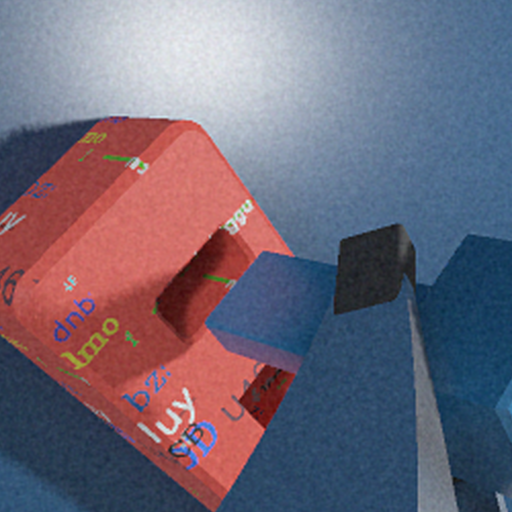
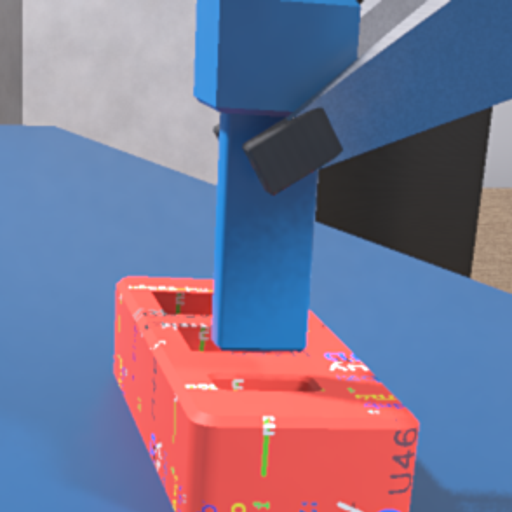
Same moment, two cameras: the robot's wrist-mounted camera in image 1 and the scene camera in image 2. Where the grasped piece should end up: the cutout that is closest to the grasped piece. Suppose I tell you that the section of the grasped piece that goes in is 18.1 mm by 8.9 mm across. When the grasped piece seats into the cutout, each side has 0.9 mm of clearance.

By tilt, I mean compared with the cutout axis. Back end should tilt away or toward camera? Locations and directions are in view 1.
toward

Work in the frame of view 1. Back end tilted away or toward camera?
away

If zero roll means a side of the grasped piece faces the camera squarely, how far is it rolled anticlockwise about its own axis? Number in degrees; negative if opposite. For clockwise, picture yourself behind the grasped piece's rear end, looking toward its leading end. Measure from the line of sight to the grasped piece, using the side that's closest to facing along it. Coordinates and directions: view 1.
-30

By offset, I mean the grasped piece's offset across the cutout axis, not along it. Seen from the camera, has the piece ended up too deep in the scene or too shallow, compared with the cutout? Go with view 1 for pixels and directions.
Too deep

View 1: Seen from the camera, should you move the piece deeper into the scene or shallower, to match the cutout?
Shallower

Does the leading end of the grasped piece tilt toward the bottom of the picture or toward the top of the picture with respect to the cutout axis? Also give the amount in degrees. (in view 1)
0 degrees

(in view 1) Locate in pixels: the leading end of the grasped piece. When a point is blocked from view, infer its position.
(243, 299)

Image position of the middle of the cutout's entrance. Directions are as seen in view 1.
(208, 283)

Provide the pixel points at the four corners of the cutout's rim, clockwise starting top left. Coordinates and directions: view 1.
(225, 223), (256, 263), (191, 343), (155, 305)

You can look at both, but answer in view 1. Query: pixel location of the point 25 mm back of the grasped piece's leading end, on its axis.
(347, 327)

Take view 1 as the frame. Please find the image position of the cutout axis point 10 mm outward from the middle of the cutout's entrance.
(244, 292)

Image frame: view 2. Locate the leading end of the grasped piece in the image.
(258, 347)

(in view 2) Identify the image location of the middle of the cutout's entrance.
(264, 382)

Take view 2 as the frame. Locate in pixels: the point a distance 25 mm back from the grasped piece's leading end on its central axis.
(265, 218)

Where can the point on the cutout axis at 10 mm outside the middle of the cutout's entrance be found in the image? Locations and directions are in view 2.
(268, 332)

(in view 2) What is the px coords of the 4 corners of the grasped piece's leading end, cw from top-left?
(215, 343), (294, 344), (301, 352), (221, 351)

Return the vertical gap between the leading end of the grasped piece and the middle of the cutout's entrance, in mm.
5.9

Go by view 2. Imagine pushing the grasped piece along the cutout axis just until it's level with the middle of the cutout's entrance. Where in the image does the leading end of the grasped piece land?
(256, 376)

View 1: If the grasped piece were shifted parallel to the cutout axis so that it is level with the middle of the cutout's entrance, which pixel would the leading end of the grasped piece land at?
(223, 294)

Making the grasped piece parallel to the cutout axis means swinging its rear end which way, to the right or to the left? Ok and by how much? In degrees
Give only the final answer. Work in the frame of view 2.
1 degree right
